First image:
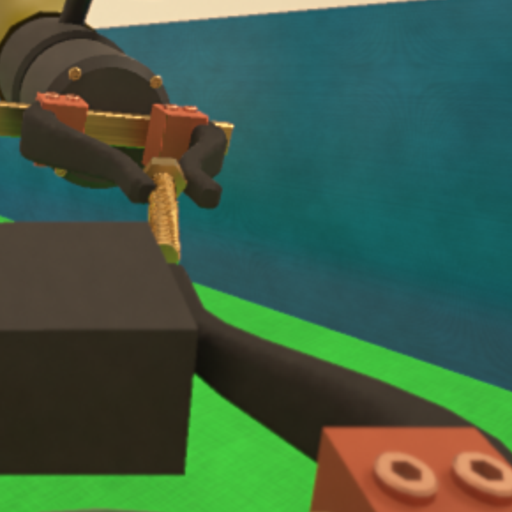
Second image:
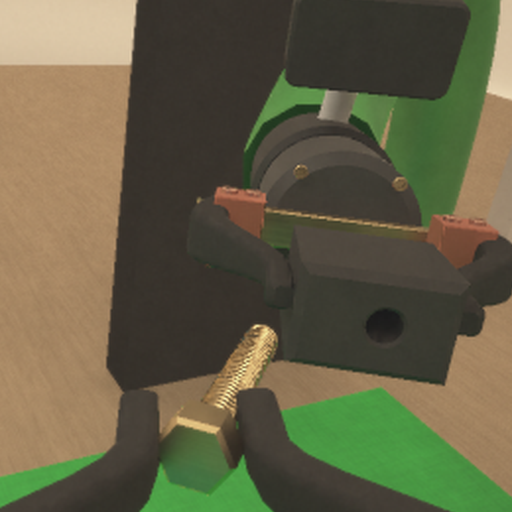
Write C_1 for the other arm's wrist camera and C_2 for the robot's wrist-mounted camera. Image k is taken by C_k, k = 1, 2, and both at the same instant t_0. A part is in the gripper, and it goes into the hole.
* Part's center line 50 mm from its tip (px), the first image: (162, 183)
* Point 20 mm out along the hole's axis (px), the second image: (400, 360)
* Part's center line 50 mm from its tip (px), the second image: (204, 437)
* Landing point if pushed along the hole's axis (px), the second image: (261, 320)
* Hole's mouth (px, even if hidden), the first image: (39, 273)
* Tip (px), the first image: (163, 256)
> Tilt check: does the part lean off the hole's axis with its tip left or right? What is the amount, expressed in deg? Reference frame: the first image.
Left, 11°
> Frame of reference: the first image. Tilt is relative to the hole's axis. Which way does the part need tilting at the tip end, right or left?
Right
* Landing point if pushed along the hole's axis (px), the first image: (176, 284)
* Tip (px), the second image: (261, 340)
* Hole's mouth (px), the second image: (385, 328)
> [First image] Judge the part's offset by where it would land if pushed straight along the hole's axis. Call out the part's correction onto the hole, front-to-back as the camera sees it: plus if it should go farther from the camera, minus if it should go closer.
-10.3 mm
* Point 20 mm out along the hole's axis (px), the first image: (37, 235)
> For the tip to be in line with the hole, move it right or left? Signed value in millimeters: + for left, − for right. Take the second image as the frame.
-28.6
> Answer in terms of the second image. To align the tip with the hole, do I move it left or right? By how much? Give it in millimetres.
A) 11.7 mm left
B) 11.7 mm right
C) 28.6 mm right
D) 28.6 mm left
C
